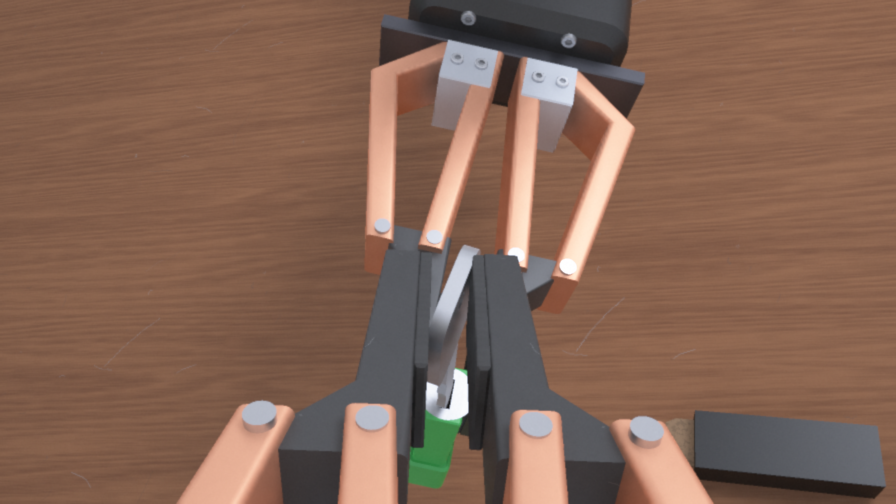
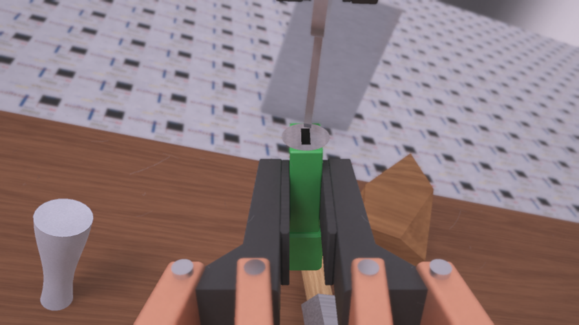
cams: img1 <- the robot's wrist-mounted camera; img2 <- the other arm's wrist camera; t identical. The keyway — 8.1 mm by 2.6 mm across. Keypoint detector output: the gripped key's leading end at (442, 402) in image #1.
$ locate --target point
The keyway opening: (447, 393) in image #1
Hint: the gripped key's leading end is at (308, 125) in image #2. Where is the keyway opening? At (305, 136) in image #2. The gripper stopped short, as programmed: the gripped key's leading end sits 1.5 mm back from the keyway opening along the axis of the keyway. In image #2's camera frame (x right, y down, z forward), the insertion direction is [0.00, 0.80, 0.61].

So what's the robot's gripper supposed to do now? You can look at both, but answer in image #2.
Tilt the gripped key's back end 5° left, pivoting on its tip. Roll it 9° counterclockwise, as seen from its back end. Shift the gripped key 0.6 mm left and 3.4 mm closer to the camera. Then push it straight in.

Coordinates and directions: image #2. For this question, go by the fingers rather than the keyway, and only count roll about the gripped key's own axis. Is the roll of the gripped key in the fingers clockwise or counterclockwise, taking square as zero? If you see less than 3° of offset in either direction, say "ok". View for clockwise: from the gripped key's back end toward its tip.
Clockwise
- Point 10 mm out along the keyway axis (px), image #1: (453, 376)
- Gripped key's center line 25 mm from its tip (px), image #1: (448, 354)
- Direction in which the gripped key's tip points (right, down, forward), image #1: [-0.05, 0.57, 0.82]
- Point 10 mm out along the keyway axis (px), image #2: (306, 105)
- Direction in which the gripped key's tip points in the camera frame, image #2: [-0.08, 0.79, 0.61]
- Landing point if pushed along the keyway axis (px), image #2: (307, 129)
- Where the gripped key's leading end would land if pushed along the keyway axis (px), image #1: (442, 405)

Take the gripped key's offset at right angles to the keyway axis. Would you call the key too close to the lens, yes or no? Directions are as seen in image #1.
Yes

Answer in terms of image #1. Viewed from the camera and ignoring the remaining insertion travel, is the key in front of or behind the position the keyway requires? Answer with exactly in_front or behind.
in_front
